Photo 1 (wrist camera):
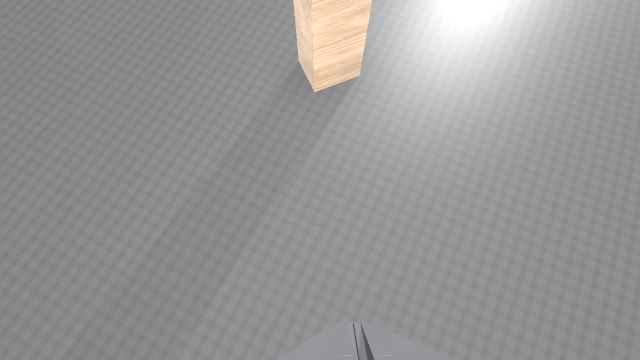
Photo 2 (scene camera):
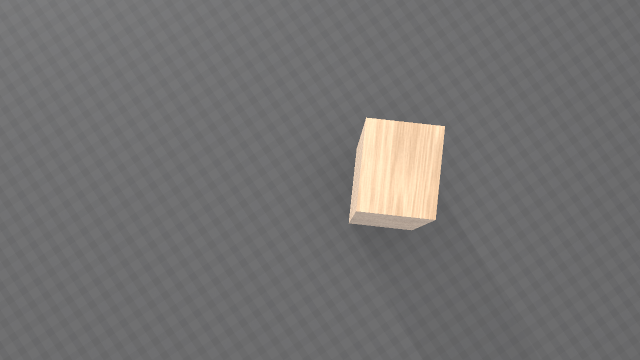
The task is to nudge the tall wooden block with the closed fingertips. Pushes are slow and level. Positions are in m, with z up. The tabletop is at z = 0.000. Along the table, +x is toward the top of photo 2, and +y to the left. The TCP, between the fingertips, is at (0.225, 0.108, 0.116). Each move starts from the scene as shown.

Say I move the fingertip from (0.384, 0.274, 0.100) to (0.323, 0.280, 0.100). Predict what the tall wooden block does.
It starts to tip over.

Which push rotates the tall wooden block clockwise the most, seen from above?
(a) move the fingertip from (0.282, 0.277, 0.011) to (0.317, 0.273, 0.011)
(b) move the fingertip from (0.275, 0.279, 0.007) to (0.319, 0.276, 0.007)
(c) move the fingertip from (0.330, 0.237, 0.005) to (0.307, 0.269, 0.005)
(c)

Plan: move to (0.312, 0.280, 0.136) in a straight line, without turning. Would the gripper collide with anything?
No.

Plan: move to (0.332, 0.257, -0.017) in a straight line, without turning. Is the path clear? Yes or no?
No

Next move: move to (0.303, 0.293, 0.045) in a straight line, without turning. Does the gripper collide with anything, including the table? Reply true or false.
true
